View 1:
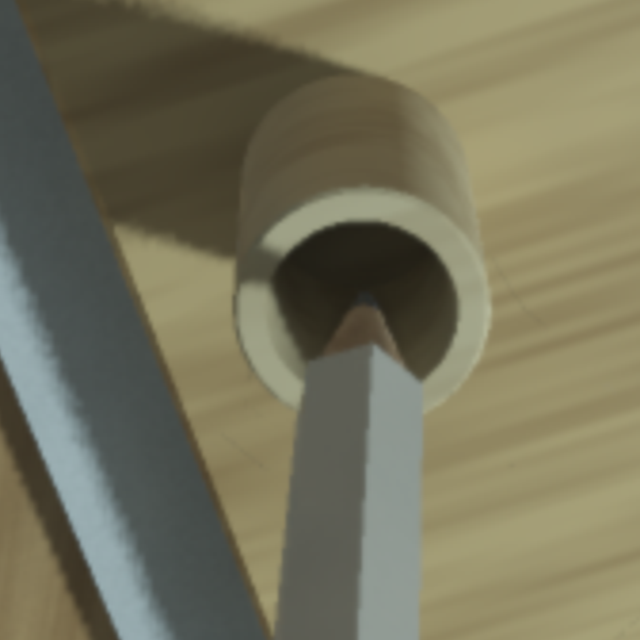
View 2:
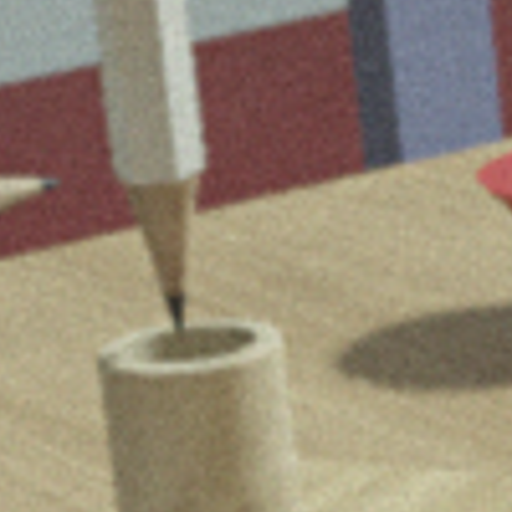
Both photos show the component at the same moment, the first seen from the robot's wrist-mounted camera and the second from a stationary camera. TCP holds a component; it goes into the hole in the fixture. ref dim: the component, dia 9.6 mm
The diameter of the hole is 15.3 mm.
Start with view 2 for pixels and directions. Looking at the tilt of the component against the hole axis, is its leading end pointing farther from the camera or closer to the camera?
farther
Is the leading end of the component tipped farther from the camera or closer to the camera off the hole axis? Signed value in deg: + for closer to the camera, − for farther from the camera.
-5
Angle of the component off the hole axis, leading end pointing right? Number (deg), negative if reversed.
0
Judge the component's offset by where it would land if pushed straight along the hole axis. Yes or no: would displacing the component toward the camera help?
Yes
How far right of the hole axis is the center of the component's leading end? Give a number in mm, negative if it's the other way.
-0.8
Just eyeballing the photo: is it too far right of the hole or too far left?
It's too far left.
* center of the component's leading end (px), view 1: (365, 297)
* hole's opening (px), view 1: (362, 312)
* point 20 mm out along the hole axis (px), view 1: (367, 411)
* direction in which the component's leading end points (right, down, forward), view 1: [-0.06, -0.48, 0.87]
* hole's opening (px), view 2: (188, 344)
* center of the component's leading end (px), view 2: (179, 329)
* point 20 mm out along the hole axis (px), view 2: (166, 166)
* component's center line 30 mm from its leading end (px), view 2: (146, 65)
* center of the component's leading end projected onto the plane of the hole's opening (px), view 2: (180, 341)
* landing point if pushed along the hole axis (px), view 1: (365, 291)
